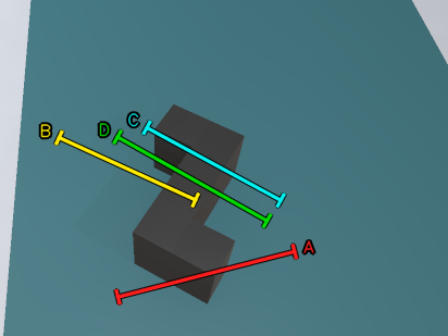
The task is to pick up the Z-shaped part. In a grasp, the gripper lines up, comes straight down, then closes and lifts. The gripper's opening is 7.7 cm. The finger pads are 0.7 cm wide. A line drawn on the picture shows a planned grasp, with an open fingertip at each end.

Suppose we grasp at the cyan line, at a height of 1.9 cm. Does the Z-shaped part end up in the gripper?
Yes
